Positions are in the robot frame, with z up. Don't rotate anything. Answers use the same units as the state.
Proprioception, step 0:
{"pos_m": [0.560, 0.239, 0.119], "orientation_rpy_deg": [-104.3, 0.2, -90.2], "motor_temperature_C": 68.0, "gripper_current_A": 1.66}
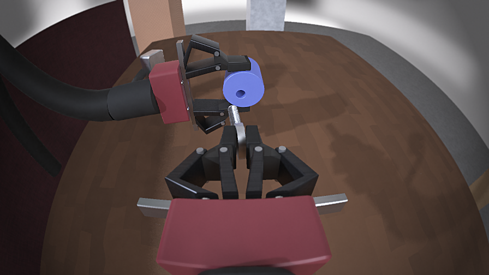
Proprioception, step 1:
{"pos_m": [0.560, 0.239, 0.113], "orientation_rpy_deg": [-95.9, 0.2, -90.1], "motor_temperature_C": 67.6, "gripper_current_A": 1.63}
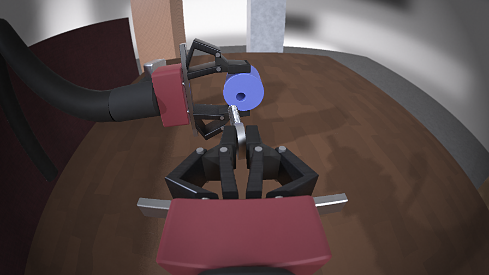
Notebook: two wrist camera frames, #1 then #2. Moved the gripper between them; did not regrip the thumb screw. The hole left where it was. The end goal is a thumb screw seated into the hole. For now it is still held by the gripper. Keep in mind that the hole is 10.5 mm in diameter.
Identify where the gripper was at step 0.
[0.560, 0.239, 0.119]
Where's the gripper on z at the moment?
0.113
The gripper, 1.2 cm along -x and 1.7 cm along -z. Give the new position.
[0.548, 0.239, 0.096]
